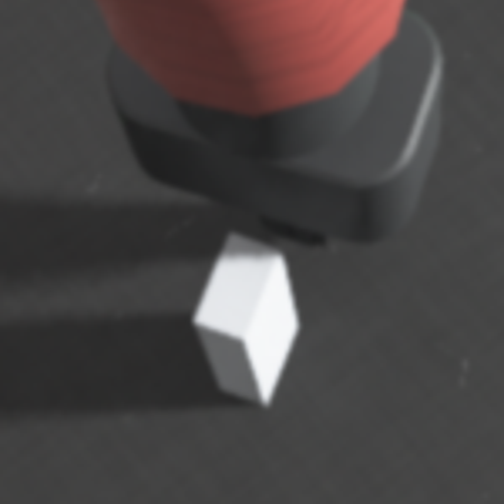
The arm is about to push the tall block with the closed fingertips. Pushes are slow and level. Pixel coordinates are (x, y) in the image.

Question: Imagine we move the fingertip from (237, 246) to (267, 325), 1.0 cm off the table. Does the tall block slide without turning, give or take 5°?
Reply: No.
